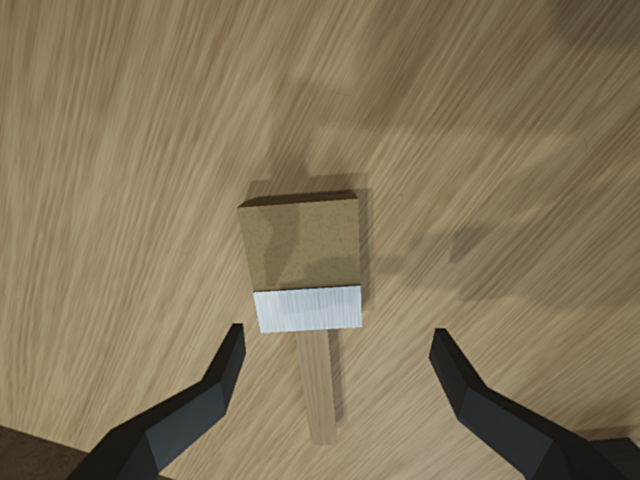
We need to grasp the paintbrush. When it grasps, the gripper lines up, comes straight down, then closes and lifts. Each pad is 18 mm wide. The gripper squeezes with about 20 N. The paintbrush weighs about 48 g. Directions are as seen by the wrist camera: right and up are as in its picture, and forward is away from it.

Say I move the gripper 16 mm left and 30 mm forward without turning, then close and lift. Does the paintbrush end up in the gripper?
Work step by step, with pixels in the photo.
Open fingertips: [231, 319] and [380, 323]
Their height above the table: 10 mm
Way in: clear.
The fingers overlap it by 3 mm from their tips.
Width at the pads: 55 mm
Once gripped, the pads press on it head-on.
Weight: about 48 g
Center of mass: [310, 315], 2 mm horizontally from the middle of where it's gripped
The pads can hold that.
Answer: Yes

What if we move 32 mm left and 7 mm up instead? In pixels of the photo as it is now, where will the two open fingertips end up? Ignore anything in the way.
[172, 324] and [359, 328]

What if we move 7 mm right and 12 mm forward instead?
[265, 330] and [434, 334]
